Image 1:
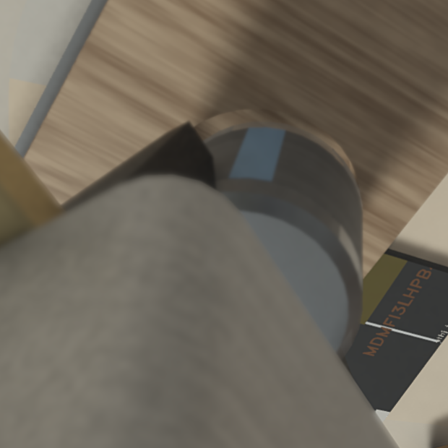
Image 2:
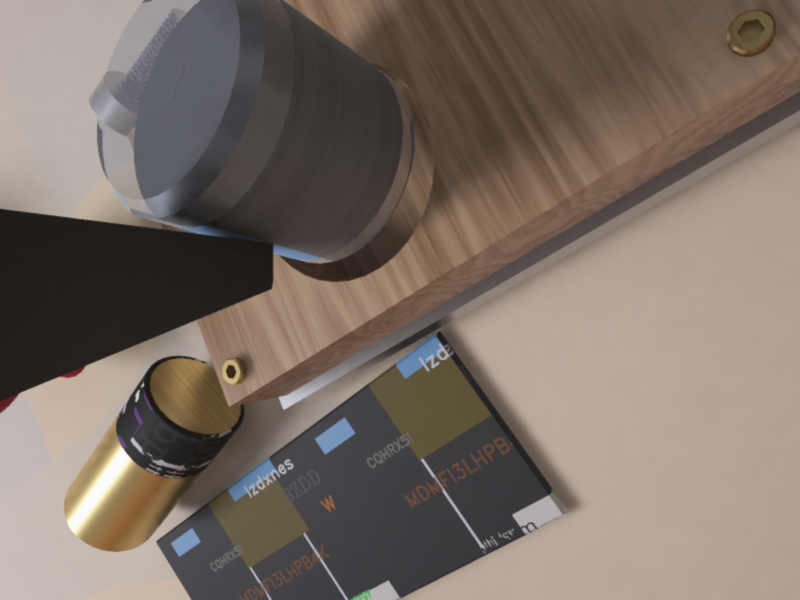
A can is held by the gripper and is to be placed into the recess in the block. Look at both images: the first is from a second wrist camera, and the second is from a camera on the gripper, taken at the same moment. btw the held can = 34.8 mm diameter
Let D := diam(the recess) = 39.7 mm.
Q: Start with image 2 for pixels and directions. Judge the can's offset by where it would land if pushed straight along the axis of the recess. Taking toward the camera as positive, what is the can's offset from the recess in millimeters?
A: 2.4 mm
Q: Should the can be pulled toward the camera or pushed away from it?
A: pushed
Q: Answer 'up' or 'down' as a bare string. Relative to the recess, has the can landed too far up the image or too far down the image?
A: up
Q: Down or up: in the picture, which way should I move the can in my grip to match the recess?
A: down
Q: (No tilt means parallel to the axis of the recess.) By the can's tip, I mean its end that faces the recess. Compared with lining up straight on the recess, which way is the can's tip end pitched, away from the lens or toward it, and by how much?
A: Toward the lens, 8°
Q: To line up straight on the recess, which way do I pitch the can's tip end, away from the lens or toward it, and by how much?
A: Away from the lens, 8°
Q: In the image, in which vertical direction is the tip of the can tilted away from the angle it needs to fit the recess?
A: Down
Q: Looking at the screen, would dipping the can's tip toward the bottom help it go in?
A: No
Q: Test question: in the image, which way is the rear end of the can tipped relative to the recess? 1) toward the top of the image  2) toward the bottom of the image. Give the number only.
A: 1
